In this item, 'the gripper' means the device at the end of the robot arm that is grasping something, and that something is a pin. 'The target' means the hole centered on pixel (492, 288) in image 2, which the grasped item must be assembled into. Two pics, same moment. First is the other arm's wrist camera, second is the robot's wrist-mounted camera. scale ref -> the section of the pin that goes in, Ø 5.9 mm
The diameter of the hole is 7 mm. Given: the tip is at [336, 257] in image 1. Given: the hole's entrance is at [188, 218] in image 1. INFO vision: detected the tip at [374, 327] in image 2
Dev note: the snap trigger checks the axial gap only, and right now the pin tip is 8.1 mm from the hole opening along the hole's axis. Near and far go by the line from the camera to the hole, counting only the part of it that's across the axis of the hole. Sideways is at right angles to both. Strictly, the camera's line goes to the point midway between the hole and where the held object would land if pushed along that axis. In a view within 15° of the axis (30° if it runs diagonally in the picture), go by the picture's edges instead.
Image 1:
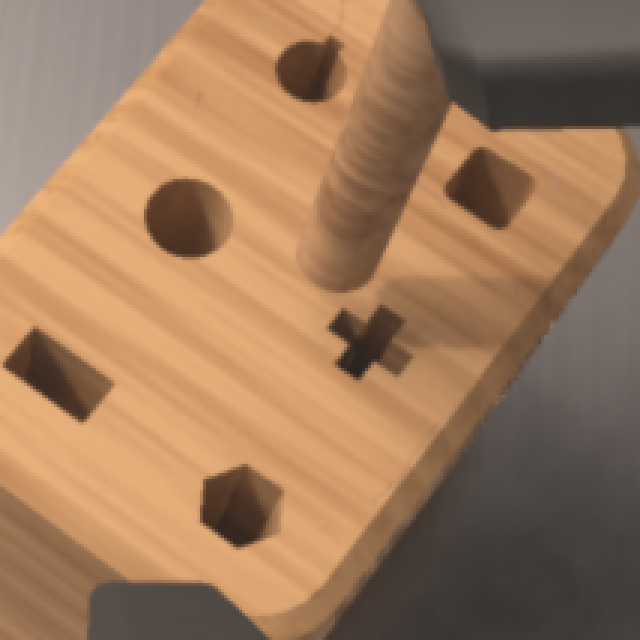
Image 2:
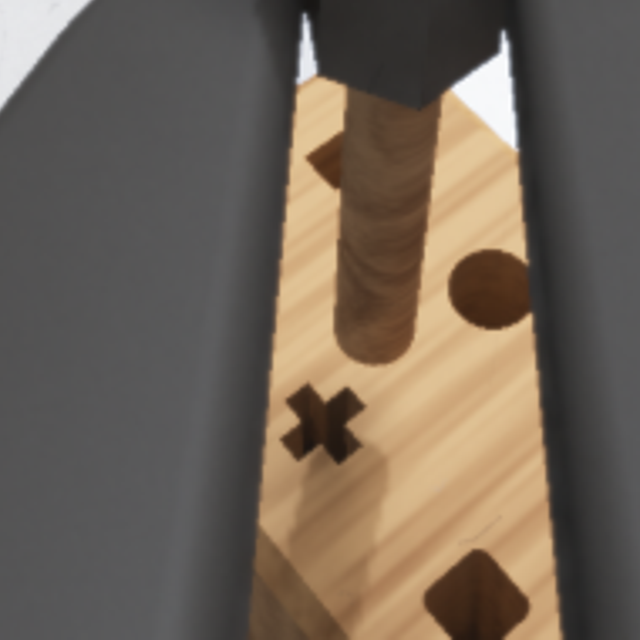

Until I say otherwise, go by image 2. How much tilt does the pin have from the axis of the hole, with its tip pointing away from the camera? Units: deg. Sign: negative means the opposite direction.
+1.1

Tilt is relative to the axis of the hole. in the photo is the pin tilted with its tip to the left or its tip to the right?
left

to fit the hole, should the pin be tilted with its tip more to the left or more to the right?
right

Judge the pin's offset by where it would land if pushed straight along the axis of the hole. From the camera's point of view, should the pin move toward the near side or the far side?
Toward the far side.

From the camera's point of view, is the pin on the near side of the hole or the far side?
The near side.
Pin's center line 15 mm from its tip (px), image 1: [382, 145]
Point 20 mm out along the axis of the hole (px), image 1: [226, 84]
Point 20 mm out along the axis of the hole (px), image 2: [501, 140]
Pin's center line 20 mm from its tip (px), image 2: [387, 175]
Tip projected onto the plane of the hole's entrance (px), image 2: [375, 382]
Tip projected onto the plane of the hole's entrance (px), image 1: [315, 304]
